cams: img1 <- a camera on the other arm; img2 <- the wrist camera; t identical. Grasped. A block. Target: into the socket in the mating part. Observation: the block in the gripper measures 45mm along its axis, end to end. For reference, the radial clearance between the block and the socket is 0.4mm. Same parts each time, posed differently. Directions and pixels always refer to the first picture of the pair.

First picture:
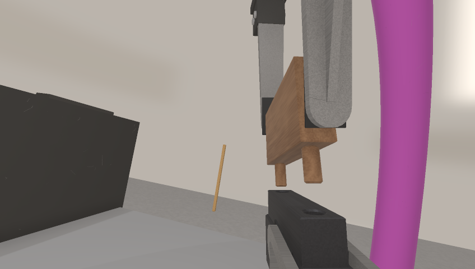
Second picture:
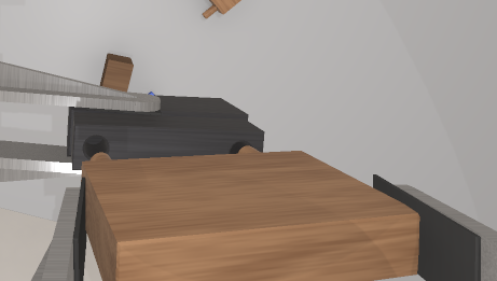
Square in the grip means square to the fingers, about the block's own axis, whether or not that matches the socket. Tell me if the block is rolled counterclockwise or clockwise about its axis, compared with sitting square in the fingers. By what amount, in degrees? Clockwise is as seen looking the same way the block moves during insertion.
Clockwise, 3 degrees
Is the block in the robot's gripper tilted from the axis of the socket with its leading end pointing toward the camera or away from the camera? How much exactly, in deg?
Toward, 8 degrees
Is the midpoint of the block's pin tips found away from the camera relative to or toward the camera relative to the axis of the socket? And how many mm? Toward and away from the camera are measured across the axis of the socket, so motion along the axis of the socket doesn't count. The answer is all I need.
Away, 0.2 mm
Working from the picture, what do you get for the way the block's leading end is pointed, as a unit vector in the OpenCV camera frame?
[0.00, 0.96, -0.27]

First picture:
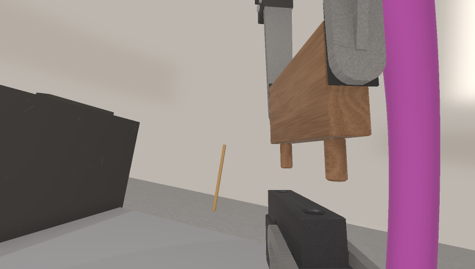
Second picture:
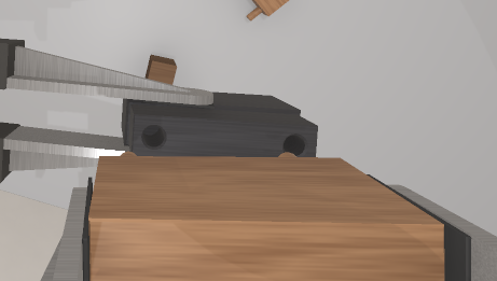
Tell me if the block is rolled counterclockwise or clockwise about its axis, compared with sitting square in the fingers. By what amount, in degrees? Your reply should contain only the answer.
0 degrees
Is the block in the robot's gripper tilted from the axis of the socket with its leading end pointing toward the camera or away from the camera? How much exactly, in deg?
Away, 3 degrees
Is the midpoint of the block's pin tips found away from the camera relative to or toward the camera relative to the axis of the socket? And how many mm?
Toward, 7.7 mm
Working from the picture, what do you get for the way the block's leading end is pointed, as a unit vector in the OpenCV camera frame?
[0.01, 1.00, -0.08]

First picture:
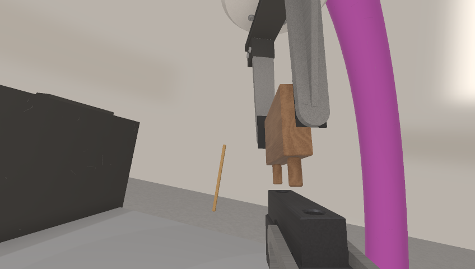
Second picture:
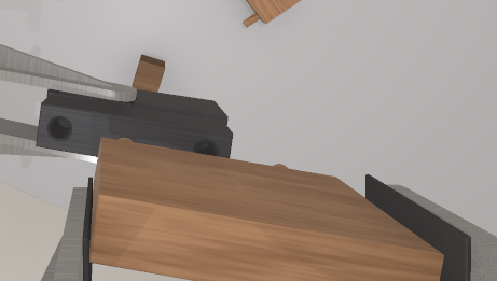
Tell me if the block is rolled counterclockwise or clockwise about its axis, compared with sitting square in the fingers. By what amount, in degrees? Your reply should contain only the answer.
Clockwise, 10 degrees
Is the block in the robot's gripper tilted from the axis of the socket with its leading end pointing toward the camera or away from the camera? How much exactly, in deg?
Toward, 5 degrees
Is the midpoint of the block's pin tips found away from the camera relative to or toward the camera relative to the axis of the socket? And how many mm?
Away, 20.0 mm
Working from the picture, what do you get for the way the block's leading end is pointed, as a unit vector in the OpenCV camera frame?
[0.01, 0.98, -0.22]

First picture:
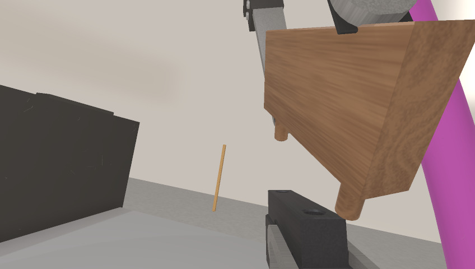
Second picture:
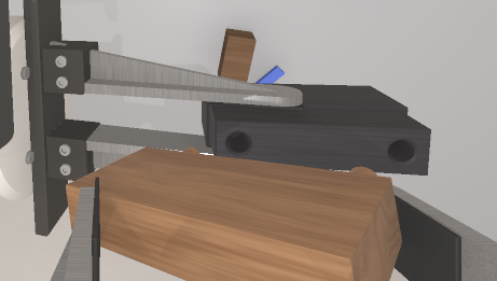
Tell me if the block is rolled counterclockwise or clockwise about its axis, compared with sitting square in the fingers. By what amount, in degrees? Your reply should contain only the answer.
Counterclockwise, 10 degrees
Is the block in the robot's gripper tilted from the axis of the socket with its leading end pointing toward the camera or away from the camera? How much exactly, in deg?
Away, 33 degrees
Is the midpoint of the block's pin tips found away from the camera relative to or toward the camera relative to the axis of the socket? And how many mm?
Toward, 17.0 mm
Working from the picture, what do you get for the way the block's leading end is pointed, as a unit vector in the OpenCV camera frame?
[0.03, 0.89, 0.45]

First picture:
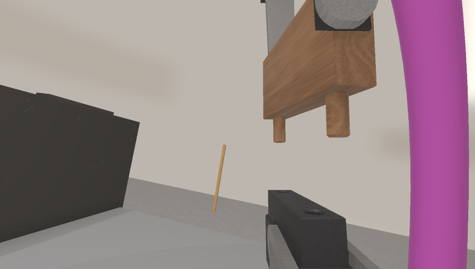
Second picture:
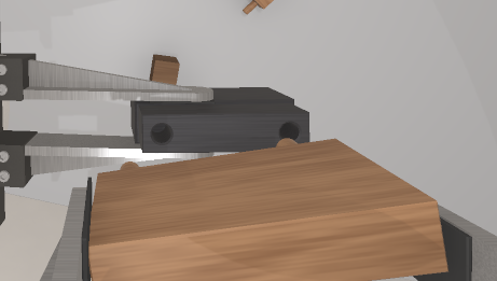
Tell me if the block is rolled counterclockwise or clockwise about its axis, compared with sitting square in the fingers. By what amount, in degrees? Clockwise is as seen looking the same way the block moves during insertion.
Counterclockwise, 9 degrees
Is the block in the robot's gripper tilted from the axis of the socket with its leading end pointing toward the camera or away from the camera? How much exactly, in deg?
Away, 3 degrees
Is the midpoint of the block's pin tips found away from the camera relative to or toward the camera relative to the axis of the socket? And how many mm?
Toward, 12.6 mm
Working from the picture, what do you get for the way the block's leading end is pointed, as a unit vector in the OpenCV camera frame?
[0.00, 1.00, -0.08]

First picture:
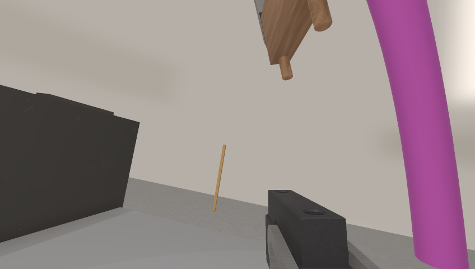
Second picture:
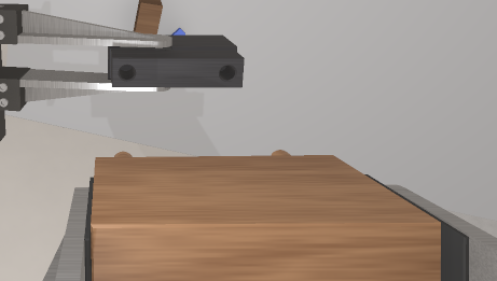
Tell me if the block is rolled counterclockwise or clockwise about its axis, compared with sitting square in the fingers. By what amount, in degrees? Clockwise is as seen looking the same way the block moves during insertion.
0 degrees
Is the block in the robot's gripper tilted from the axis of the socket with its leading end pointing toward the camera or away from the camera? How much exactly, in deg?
Away, 3 degrees
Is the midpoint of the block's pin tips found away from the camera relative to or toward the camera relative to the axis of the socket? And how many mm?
Toward, 3.0 mm
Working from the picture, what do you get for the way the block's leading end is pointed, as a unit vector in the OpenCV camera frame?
[0.18, 0.98, -0.12]
